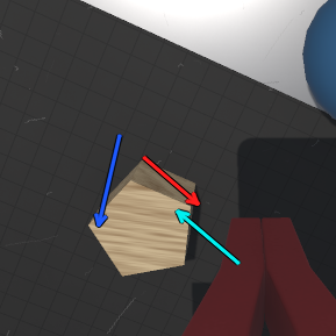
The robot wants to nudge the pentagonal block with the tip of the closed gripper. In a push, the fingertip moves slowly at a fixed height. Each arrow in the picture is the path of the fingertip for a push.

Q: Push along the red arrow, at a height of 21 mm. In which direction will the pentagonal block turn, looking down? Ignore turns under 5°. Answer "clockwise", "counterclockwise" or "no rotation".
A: clockwise
